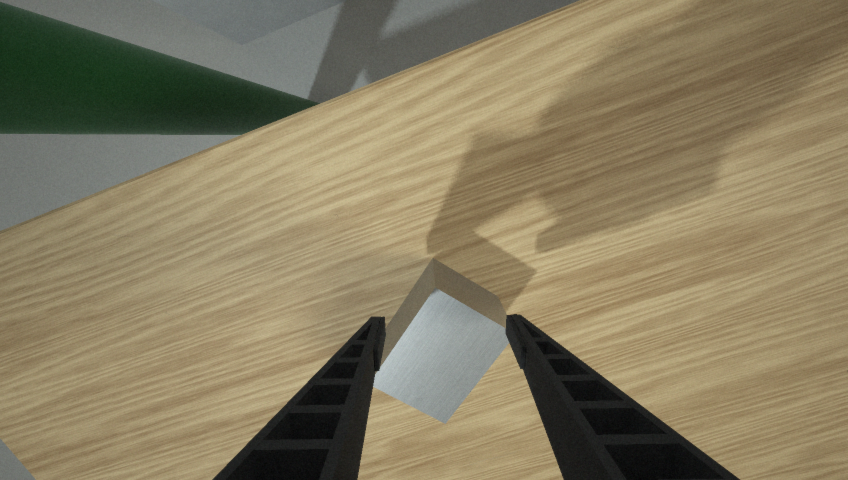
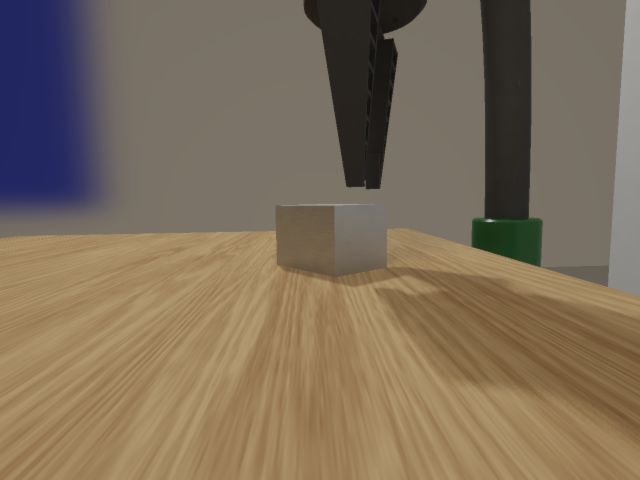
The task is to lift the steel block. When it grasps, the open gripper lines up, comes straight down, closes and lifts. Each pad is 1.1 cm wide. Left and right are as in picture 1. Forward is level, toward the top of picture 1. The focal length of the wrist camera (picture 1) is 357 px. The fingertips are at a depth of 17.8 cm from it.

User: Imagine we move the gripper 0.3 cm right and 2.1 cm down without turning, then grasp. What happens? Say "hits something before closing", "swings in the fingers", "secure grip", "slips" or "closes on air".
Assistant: slips

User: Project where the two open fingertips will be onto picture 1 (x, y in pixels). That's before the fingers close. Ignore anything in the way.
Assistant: (394, 307) and (502, 305)

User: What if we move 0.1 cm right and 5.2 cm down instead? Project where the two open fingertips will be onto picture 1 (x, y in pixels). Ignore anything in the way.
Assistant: (394, 284) and (488, 283)

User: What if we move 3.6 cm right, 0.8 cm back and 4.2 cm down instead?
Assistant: (450, 302) and (547, 301)

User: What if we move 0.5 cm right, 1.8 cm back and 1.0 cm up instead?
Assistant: (394, 369) and (517, 367)
